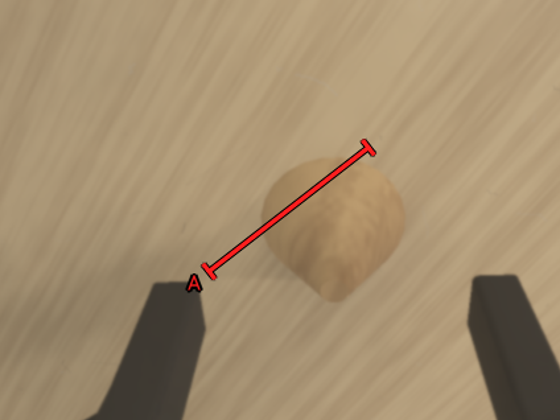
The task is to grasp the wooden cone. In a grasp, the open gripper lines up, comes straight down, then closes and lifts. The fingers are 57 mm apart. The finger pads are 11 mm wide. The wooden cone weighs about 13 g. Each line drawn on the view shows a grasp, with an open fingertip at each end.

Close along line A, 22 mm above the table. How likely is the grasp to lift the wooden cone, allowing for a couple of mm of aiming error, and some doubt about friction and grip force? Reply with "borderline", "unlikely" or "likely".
unlikely
